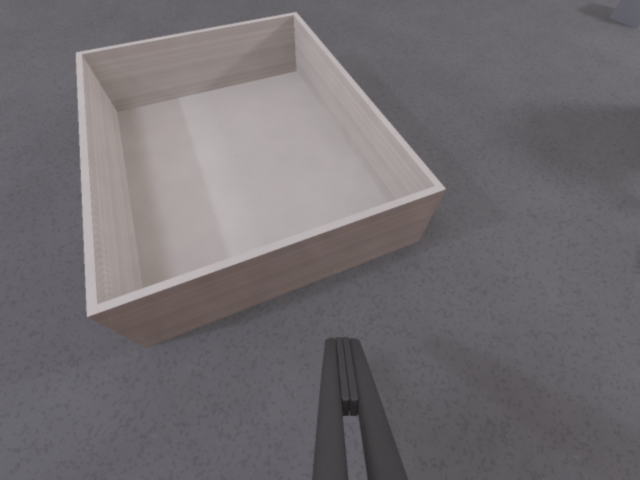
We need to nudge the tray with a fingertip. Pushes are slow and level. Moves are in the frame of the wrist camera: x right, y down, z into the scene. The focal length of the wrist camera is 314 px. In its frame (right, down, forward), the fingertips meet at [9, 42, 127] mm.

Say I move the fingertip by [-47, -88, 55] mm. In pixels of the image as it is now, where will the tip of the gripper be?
[254, 159]

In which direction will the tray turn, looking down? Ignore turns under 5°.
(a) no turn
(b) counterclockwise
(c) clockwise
a

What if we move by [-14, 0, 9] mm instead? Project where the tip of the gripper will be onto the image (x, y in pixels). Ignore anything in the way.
[308, 337]

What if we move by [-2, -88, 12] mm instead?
[335, 135]

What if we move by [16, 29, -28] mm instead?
[398, 465]

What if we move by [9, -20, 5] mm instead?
[362, 291]
